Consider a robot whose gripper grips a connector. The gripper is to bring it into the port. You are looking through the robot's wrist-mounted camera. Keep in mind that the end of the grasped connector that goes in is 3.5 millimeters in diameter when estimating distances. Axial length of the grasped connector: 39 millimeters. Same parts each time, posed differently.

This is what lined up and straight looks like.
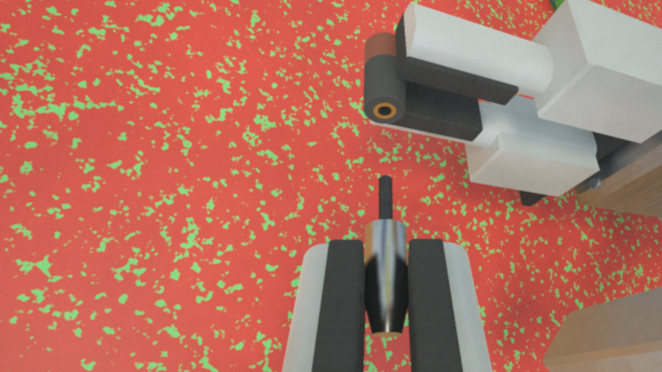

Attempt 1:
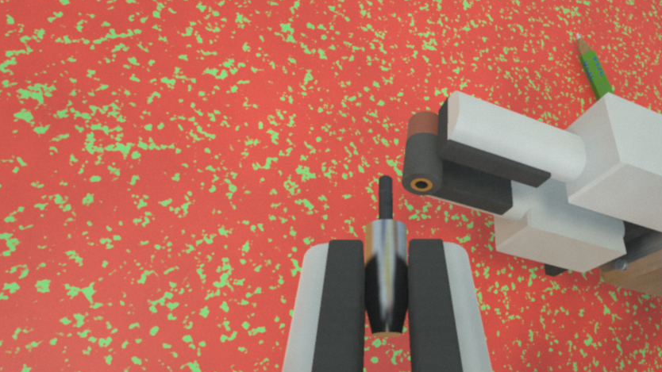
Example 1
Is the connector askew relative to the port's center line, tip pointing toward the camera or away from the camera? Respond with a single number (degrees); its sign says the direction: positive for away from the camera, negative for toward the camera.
-5
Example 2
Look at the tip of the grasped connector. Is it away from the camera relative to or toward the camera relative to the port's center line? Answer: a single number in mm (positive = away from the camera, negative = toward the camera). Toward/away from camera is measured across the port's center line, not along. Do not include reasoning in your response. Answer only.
-13
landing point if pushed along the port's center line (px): (388, 151)

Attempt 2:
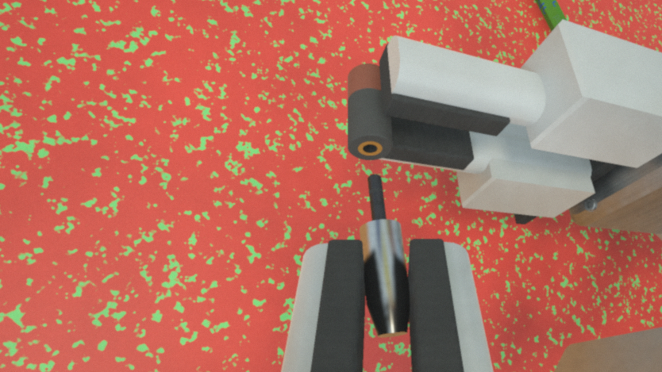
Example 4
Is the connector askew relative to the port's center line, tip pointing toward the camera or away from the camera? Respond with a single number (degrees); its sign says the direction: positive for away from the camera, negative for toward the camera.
-1
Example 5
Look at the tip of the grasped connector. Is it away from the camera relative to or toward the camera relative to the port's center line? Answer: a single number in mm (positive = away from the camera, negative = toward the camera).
-1
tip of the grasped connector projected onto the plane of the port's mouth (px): (373, 146)

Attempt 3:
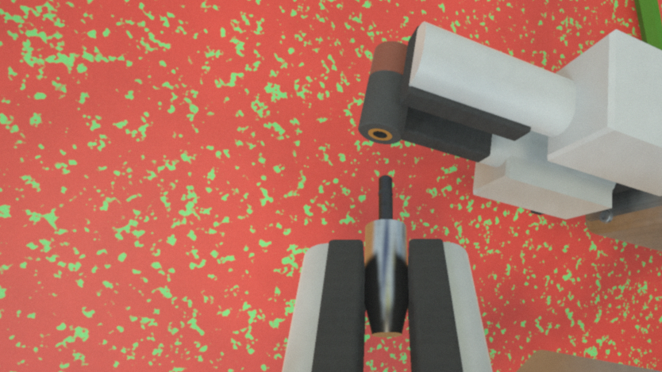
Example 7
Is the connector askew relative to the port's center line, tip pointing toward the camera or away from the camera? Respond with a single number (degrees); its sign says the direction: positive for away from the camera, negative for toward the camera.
+12
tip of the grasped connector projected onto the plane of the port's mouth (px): (393, 136)

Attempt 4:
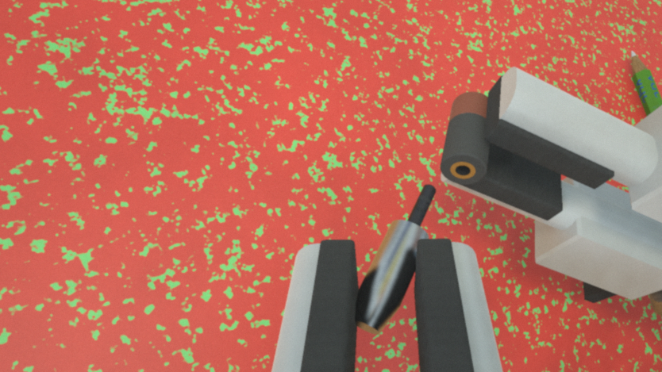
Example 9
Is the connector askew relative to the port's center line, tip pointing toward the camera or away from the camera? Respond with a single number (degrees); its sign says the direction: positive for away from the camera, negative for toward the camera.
-4
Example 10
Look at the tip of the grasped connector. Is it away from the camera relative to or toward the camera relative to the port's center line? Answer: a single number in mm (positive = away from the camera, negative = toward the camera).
+2
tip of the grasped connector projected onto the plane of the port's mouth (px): (433, 171)

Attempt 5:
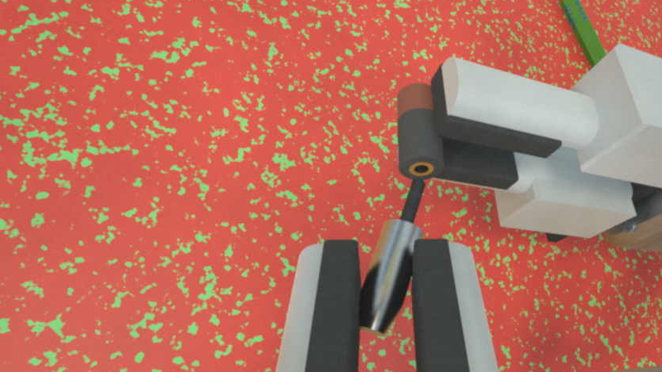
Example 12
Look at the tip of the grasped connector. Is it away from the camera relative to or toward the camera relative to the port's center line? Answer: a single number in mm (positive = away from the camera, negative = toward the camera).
-1
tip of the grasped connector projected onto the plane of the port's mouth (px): (418, 166)

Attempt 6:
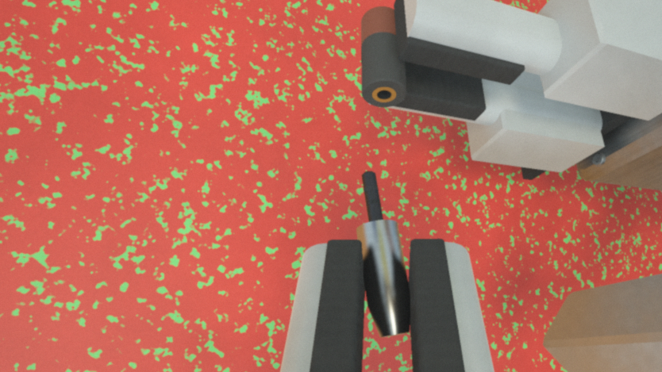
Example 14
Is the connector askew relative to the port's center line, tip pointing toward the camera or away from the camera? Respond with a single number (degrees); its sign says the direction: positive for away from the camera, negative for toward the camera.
-1
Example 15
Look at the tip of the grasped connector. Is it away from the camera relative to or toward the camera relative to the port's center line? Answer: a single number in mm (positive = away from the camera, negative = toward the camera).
+1
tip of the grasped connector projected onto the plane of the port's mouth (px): (367, 96)

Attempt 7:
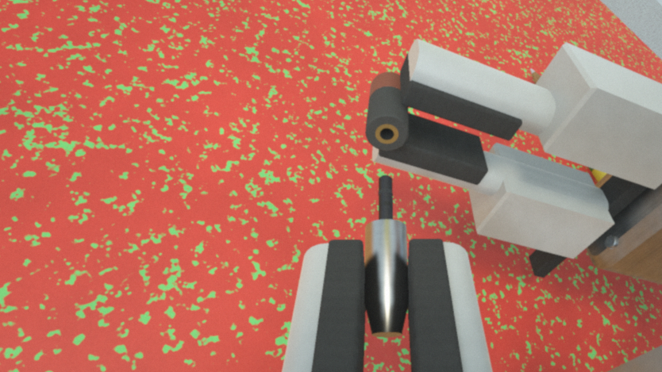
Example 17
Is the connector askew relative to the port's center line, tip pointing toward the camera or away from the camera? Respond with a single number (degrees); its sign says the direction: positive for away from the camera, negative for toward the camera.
-18
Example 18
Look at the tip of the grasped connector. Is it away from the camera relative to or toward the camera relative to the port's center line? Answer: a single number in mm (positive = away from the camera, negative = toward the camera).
+3
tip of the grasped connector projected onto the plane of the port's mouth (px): (387, 143)
